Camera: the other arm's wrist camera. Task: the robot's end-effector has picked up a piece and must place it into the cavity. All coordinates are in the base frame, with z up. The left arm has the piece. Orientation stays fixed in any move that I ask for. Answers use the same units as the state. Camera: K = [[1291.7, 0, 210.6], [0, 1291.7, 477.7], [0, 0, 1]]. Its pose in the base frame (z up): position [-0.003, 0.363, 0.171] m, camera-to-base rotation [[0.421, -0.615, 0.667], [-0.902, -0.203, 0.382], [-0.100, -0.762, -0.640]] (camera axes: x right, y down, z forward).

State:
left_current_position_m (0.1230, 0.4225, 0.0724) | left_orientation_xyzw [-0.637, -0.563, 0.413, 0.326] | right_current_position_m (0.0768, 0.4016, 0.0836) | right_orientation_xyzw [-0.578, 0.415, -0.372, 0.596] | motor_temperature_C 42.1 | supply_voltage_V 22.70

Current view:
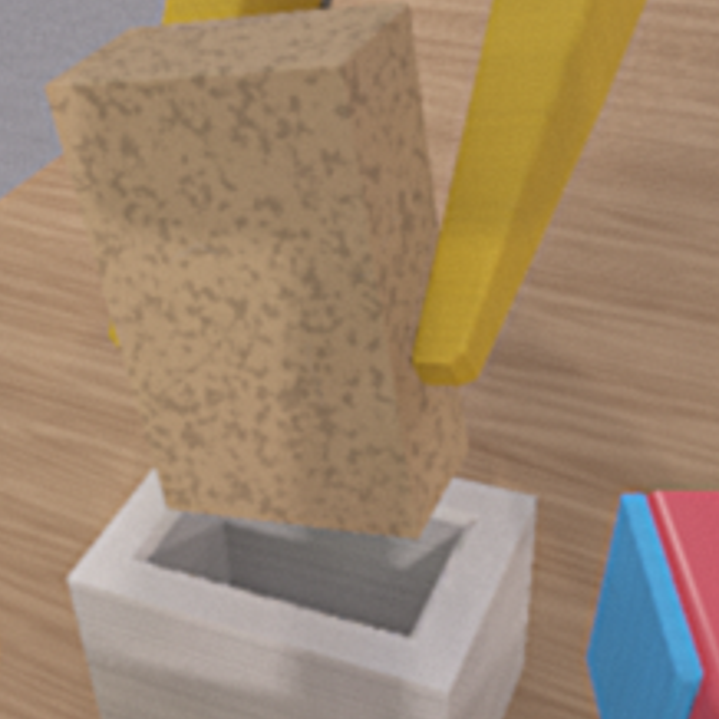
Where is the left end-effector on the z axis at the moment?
0.0724 m
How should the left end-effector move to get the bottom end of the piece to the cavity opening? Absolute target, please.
(0.1245, 0.4256, 0.0595)
